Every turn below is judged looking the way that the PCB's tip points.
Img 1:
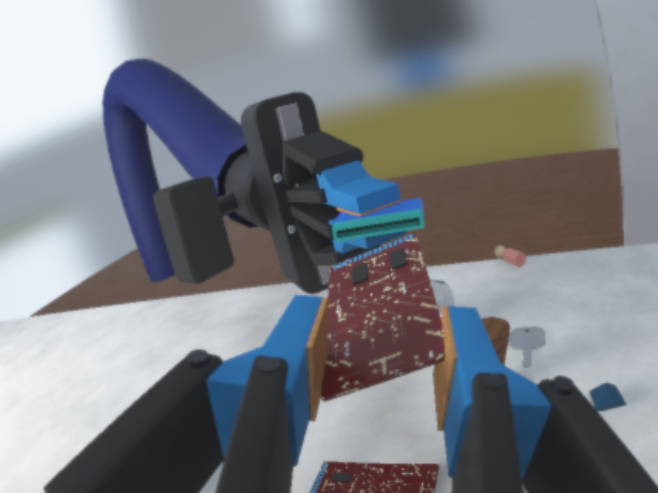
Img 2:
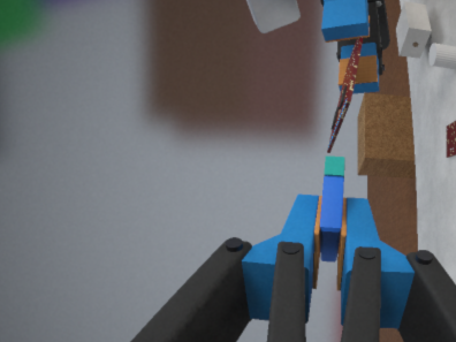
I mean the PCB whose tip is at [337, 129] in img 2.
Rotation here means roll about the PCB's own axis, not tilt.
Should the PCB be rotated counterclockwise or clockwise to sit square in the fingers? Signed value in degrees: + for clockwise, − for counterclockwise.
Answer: 26
